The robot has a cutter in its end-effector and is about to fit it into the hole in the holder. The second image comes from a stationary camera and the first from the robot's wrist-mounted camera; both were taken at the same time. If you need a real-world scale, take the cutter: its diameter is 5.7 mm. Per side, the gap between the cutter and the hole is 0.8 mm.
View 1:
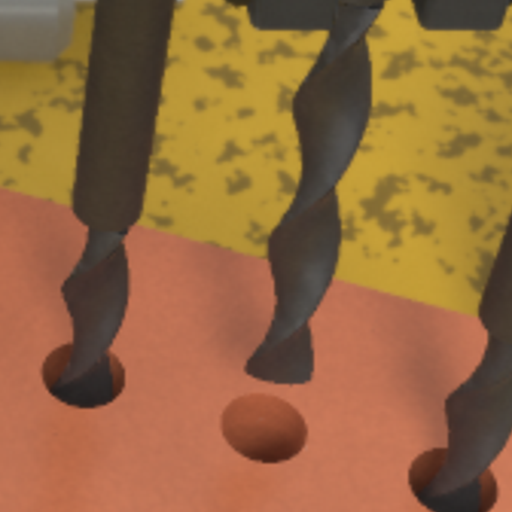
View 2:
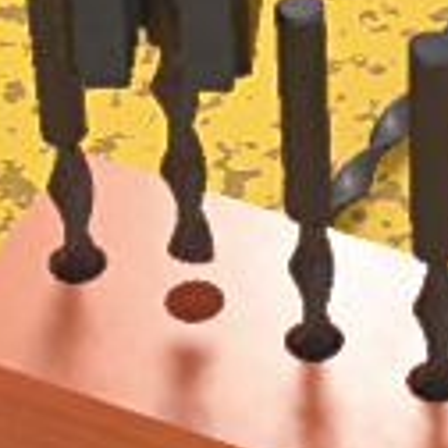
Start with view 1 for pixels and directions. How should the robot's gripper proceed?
Tilt the cutter's back end 6° toward the camera, pivoting on its bottom. Then slide it straight in.
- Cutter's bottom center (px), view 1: (277, 372)
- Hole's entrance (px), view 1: (263, 427)
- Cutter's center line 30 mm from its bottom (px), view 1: (335, 84)
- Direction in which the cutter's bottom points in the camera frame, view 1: [0.00, 0.77, 0.64]
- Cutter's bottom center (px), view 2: (191, 255)
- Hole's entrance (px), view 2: (194, 301)
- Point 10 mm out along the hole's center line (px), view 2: (190, 241)
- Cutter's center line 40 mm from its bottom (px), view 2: (168, 25)
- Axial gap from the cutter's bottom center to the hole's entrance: 8 mm
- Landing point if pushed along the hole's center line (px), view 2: (194, 301)
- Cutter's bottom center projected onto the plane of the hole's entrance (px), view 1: (263, 428)
